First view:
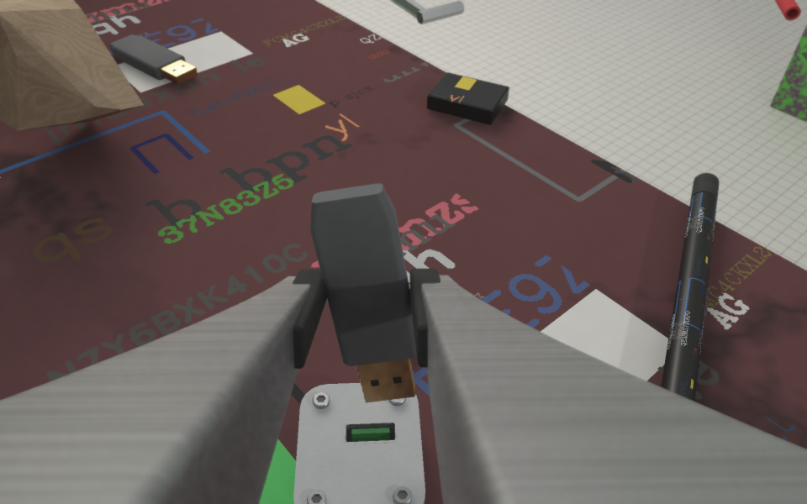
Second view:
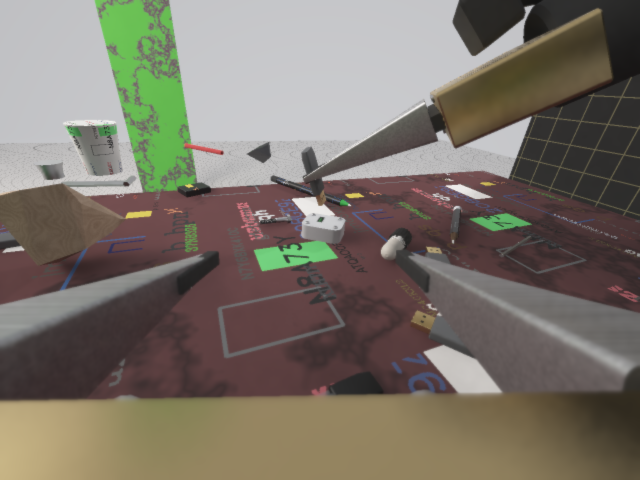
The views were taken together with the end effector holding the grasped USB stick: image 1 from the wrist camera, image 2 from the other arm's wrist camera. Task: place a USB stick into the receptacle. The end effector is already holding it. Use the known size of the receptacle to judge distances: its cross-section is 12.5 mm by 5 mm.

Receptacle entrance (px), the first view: (370, 432)
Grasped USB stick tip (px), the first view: (390, 394)
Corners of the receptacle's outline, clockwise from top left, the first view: (345, 424), (394, 422), (395, 440), (345, 442)
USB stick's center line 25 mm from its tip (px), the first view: (371, 306)
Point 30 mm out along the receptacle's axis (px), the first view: (367, 360)
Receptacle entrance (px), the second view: (320, 219)
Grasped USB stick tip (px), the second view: (322, 203)
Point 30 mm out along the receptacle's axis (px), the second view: (322, 189)
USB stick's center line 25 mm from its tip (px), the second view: (315, 178)
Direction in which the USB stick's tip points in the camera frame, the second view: [0.26, 0.81, 0.53]
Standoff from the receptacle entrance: 15.0 mm
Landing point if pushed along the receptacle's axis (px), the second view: (321, 217)
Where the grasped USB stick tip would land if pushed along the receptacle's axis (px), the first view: (390, 428)
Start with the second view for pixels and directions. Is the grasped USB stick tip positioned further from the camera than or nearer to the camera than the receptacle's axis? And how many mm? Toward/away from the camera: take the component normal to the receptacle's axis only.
5.2 mm further
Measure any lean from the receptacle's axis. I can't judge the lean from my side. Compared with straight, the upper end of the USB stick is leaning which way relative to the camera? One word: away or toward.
toward
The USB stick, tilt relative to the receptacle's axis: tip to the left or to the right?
Right
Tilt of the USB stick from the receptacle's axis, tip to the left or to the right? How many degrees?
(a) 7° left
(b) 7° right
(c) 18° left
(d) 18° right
d
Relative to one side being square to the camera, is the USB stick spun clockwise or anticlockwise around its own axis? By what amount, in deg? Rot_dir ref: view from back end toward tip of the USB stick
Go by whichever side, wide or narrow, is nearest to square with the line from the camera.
Hard to tell from this view: probably between 52° clockwise and 15° clockwise. A closer look or another angle would help.
